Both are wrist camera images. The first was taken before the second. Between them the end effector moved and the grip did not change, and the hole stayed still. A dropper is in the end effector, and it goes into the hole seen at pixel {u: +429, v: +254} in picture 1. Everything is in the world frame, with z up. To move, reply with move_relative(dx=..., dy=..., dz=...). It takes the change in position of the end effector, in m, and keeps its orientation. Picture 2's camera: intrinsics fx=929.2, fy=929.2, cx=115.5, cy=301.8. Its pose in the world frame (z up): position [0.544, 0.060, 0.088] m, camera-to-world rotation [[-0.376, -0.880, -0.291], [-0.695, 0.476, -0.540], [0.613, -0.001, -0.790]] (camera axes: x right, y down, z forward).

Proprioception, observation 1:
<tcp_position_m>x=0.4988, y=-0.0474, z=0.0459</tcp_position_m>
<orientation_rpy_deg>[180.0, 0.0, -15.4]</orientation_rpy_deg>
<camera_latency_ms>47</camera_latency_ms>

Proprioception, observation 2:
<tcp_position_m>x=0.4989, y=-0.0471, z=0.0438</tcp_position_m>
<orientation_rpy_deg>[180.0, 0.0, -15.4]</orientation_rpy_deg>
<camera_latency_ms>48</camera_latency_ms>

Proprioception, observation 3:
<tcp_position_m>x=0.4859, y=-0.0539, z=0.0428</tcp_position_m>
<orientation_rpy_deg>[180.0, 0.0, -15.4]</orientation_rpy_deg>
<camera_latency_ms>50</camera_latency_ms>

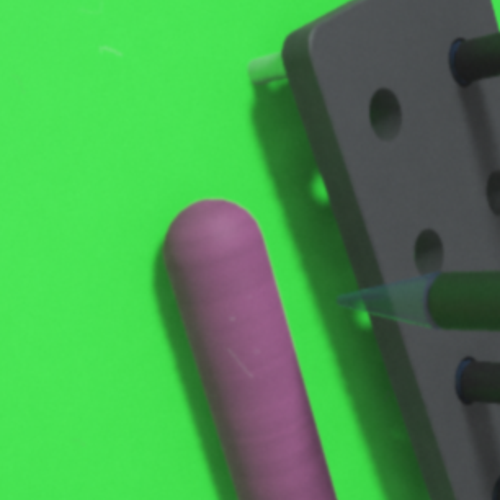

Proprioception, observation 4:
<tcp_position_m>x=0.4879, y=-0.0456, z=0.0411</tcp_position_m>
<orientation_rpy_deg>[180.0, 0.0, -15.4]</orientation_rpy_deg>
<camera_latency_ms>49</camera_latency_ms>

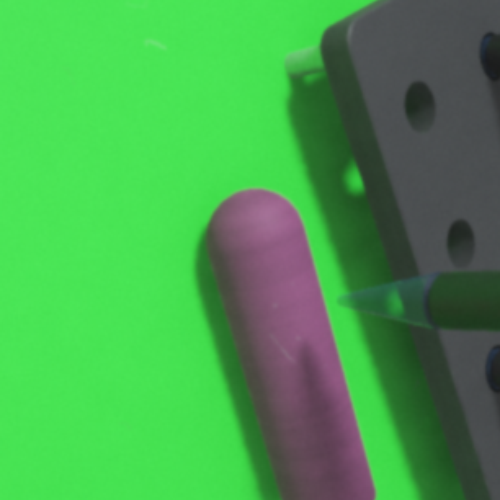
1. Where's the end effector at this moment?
x=0.4879, y=-0.0456, z=0.0411
